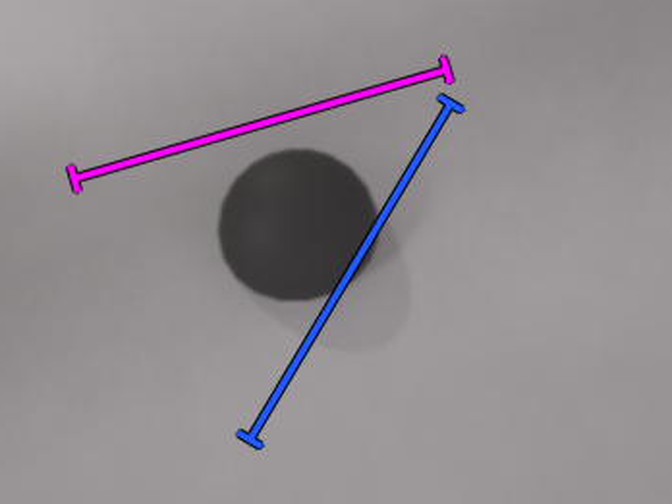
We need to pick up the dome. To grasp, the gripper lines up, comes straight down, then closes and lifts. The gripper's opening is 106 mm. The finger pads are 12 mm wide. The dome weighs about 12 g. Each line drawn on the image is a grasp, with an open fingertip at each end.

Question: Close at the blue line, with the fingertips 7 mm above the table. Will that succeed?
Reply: No
